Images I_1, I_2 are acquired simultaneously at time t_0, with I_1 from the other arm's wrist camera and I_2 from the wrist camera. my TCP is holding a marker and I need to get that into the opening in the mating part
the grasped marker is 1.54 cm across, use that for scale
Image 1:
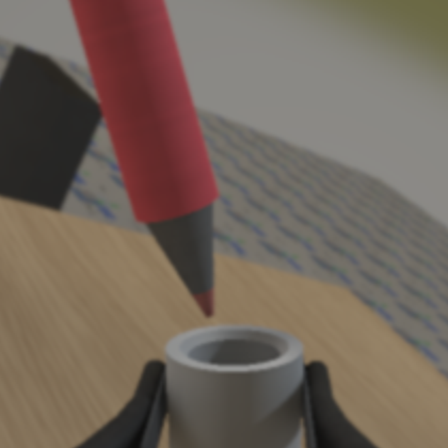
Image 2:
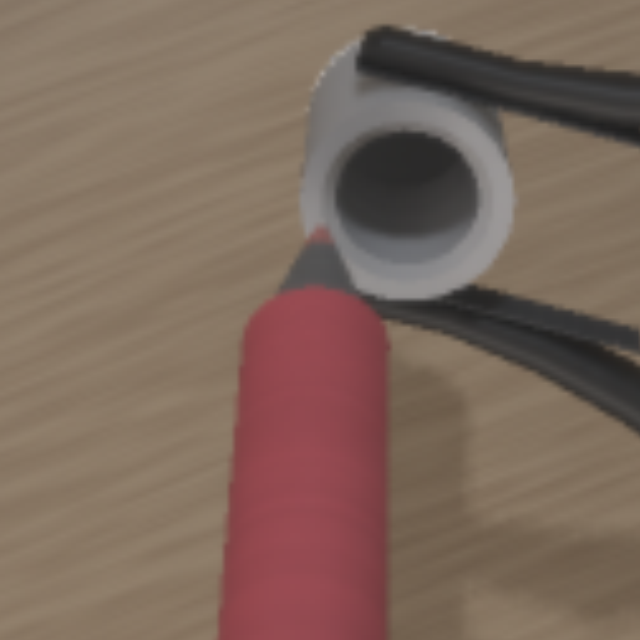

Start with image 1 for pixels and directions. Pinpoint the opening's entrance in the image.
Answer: [234, 346]
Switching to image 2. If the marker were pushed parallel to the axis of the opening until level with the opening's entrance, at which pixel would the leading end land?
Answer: [321, 222]
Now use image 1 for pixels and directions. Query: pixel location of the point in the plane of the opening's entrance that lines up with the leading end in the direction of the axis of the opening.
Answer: [210, 330]
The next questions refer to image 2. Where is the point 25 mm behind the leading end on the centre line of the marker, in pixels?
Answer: [314, 369]
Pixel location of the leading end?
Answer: [321, 230]
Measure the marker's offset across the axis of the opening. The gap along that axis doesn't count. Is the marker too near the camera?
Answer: No
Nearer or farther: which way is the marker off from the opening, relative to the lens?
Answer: Farther
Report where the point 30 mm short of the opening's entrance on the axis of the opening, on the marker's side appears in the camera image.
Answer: [411, 299]
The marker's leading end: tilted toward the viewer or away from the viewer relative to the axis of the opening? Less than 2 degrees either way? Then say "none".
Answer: Toward
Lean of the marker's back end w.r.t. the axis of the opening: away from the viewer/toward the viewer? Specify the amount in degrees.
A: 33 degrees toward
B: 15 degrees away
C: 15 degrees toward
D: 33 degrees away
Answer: B
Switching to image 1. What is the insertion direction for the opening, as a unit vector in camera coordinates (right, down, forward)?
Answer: [-0.01, 0.94, 0.33]
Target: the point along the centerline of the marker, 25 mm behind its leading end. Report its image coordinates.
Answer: [170, 186]
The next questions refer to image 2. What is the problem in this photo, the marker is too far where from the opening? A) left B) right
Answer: A
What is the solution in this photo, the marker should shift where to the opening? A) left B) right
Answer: B
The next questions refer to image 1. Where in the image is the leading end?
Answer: [209, 316]
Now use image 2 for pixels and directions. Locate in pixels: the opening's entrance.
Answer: [407, 202]
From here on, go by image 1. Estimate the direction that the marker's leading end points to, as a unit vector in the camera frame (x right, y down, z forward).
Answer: [0.25, 0.89, 0.38]
